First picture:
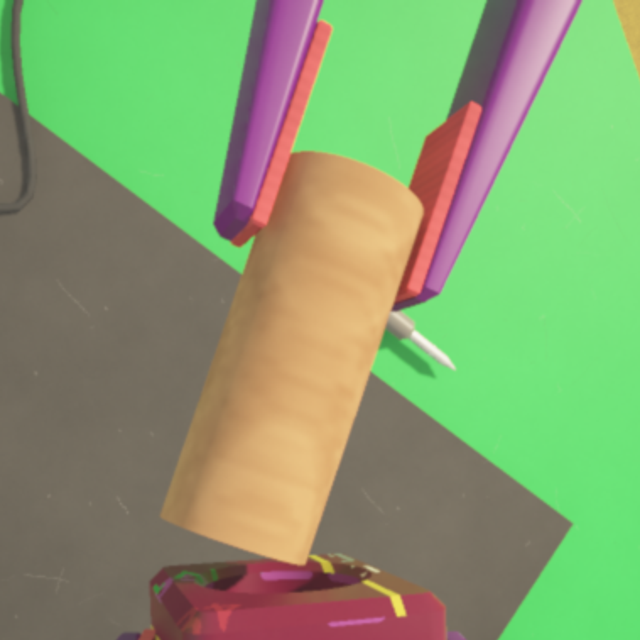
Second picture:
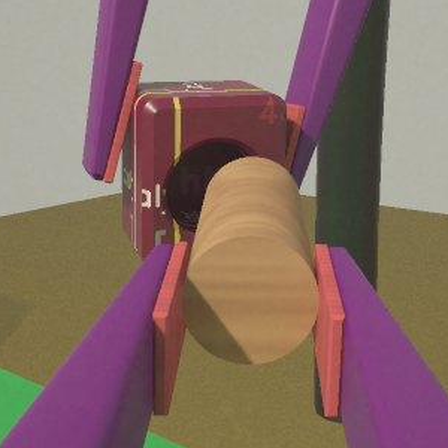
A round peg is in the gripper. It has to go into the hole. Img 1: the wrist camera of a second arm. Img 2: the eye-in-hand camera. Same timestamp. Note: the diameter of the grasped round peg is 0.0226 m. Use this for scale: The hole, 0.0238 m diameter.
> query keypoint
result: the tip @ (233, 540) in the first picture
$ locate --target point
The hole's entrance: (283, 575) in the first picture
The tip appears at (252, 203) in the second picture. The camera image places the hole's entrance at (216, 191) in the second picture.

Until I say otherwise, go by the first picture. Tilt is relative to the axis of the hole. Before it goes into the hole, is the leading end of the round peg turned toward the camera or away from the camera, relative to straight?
toward
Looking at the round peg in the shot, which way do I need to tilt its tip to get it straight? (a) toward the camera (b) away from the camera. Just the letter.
b
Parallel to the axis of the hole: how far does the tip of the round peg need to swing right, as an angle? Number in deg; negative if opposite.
+20
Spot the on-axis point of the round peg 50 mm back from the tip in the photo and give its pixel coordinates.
(340, 221)
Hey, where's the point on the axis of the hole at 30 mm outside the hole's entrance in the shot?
(277, 372)
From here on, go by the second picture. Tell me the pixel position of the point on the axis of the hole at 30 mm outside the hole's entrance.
(262, 232)
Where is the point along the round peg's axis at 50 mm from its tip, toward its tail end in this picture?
(250, 289)
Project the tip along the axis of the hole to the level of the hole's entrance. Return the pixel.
(244, 196)
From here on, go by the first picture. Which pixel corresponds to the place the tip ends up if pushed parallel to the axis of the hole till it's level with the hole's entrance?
(234, 577)
